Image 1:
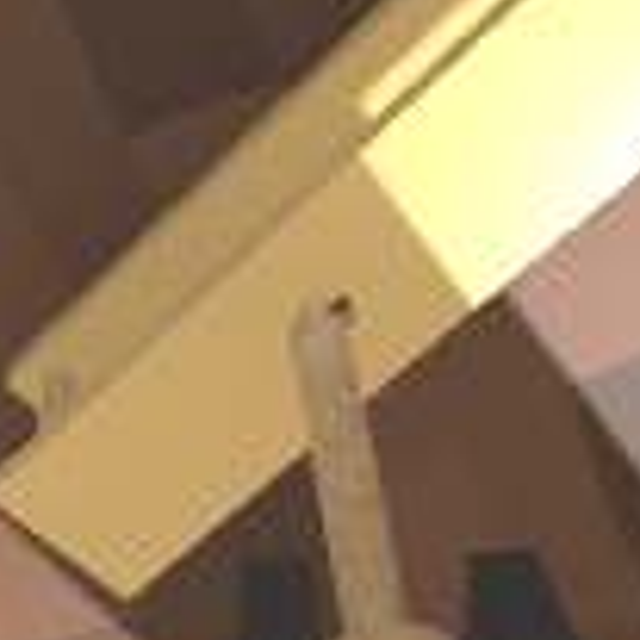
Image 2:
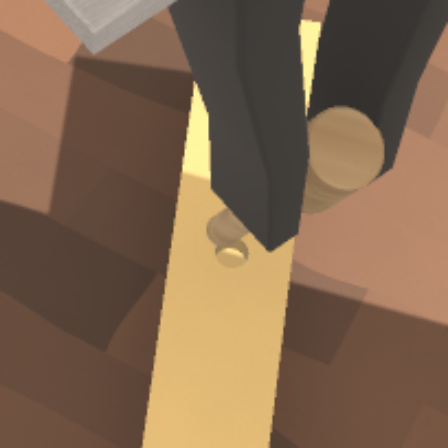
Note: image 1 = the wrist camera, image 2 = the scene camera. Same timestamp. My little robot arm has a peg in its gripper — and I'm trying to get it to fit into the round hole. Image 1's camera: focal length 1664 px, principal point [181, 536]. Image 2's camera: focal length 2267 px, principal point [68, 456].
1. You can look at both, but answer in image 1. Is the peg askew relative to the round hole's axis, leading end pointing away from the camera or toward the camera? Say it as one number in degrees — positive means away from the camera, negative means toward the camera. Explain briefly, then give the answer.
If it were straight, the peg would be seen about 29° from end-on
It's seen about 49° from end-on
Its back end leans 49 - 29 = 20° away from the camera, so its leading end points toward the camera
Answer: -20

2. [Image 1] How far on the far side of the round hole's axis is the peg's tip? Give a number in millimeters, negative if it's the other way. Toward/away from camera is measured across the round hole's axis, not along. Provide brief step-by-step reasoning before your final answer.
Image 1: leading end at [318, 327], round hole at [326, 315]
Image 2: leading end at [220, 231], round hole at [231, 252]
Let g be the gap along the axis, d the offset away from image 1's camera, and s the offset to the right in image 1
s ≈ -1.2 mm
In image 1 it looks 1.2 mm out along the axis: 0.49 g + 0.87 d + 0.01 s = 1.2
In image 2 it looks 3.7 mm out along the axis: 0.44 g - 0.48 d + 0.76 s = 3.7
Solving: g = 7.4 mm, d = -2.8 mm
Answer: -2.8

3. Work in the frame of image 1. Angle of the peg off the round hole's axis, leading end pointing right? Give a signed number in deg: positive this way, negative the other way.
-2
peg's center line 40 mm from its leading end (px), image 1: [374, 619]
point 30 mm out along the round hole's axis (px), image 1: [348, 453]
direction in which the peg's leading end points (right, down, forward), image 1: [-0.10, -0.81, 0.57]
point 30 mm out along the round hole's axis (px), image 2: [245, 184]
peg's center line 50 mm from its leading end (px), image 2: [317, 166]
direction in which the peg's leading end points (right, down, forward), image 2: [-0.28, 0.14, 0.95]
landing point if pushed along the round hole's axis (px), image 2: [217, 247]
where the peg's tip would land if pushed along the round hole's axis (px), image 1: [313, 296]

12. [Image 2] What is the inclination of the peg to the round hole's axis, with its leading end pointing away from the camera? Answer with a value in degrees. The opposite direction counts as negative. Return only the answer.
9

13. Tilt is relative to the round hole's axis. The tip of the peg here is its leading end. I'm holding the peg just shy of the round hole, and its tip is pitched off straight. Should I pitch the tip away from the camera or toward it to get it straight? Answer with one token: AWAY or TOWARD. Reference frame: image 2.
TOWARD

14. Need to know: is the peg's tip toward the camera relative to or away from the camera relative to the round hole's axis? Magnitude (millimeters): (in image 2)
away, 0.5 mm

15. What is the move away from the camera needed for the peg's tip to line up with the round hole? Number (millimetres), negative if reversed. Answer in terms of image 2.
-0.5
